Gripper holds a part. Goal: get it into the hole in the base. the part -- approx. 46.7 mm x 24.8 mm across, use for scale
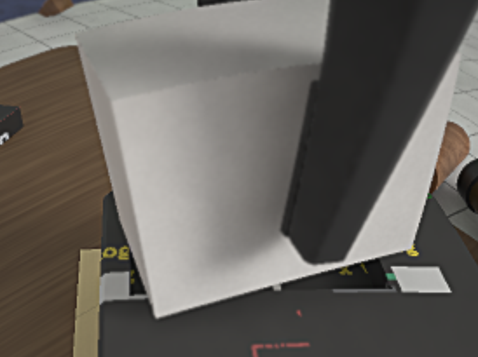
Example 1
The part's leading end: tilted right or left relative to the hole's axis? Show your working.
Leading end at (264, 230)
30 mm back along its center line: (266, 76)
If it were straight, that would be at (283, 71)
The difference has a component of 16.8 px left
At about 7.15 px/mm, that's 16.8 / 7.15 = 2.3 mm
Its back end leans asin(2.3 / 30) = 4° that way, so its leading end points right
Final answer: Right
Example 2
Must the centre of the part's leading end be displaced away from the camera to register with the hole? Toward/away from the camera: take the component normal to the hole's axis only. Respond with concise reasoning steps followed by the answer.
Leading end at (264, 230), hole at (255, 242)
Gap along the axis ≈ 5.4 mm
Pushed straight in, it lands at (260, 253)
Its miss has a component of 10.0 px toward the camera
Scale that way ≈ 3.43 px/mm
Offset = 10.0 / 3.43 = 2.9 mm
Final answer: Yes
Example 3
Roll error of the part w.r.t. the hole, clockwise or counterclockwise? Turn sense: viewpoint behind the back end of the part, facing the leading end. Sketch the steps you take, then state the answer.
Across its leading end, its midline runs from (136, 264) to (375, 204)
Matched to the hole, that would run from (132, 244) to (387, 222)
So it's rolled about 13° counterclockwise
Final answer: Counterclockwise
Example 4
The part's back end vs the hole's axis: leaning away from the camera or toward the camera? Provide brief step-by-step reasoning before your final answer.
Leading end at (264, 230)
30 mm back along its center line: (266, 76)
If it were straight, that would be at (283, 71)
The difference has a component of 6.0 px toward the camera
At about 2.42 px/mm, that's 6.0 / 2.42 = 2.5 mm
Its back end leans asin(2.5 / 30) = 5° that way, so its leading end points away from the camera
Final answer: Toward
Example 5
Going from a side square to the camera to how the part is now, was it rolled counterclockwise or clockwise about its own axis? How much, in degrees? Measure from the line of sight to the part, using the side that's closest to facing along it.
Counterclockwise, 25 deg
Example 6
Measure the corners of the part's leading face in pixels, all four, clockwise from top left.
(120, 220), (343, 167), (411, 248), (156, 318)
